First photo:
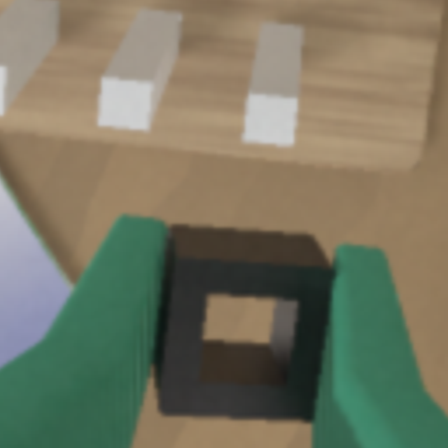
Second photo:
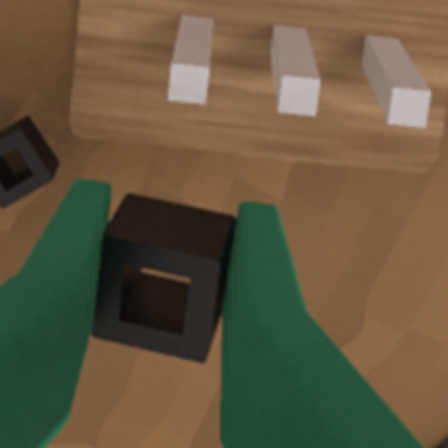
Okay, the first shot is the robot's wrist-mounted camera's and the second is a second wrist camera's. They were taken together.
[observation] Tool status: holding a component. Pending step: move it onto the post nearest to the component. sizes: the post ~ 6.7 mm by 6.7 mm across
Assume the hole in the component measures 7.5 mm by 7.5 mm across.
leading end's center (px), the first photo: [233, 300]
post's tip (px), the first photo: [270, 119]
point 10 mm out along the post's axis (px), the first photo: [267, 144]
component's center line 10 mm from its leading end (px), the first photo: [247, 341]
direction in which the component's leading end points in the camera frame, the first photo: [-0.18, -0.12, 0.98]
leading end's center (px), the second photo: [175, 252]
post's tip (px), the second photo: [188, 83]
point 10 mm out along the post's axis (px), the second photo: [186, 101]
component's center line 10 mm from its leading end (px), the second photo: [153, 299]
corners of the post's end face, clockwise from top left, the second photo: [171, 63], [209, 67], [205, 104], [167, 100]
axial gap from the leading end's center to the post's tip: 60.6 mm
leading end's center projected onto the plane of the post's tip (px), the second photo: [193, 100]
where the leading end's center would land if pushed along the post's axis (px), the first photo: [264, 98]
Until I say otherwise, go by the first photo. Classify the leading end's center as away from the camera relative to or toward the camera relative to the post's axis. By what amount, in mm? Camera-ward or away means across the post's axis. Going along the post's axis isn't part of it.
toward, 2.8 mm
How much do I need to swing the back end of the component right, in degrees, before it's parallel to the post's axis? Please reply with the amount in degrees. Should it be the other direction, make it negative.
-10
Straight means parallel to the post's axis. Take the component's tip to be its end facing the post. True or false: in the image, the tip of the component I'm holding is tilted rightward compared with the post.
False
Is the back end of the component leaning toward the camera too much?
Yes
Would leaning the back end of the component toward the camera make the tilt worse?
Yes
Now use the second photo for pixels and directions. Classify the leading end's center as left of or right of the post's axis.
right
